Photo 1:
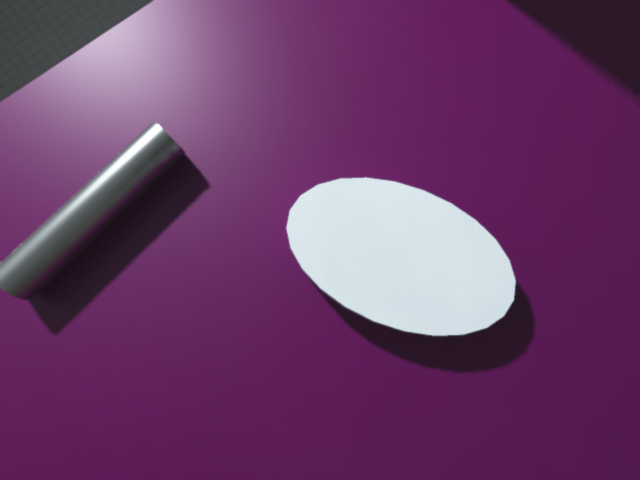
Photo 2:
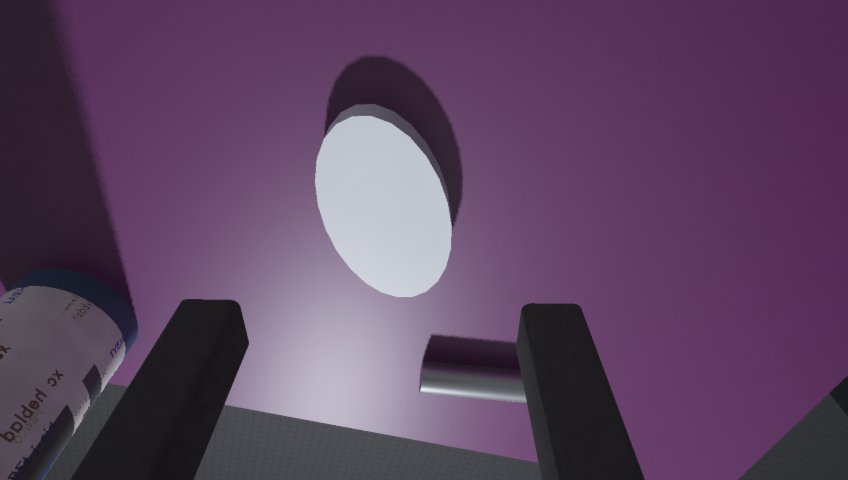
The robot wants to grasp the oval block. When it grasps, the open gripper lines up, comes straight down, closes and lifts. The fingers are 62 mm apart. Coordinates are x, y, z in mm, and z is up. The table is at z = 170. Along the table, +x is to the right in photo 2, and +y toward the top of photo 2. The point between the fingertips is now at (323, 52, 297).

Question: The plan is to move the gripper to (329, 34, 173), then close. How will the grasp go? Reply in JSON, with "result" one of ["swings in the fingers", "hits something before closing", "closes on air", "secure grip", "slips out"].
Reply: {"result": "hits something before closing"}

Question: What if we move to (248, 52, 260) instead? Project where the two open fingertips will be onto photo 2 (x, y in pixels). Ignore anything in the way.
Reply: (24, 233) and (238, 235)

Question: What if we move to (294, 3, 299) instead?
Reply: (173, 456) and (396, 459)

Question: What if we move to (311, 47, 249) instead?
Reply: (257, 230) and (455, 232)

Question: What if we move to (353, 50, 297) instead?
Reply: (378, 329) and (647, 332)

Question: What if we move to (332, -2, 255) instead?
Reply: (333, 356) and (509, 358)

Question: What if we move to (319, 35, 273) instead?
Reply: (267, 310) and (484, 313)

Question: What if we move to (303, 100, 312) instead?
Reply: (26, 150) and (426, 154)

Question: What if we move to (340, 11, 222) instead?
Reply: (365, 269) and (523, 271)
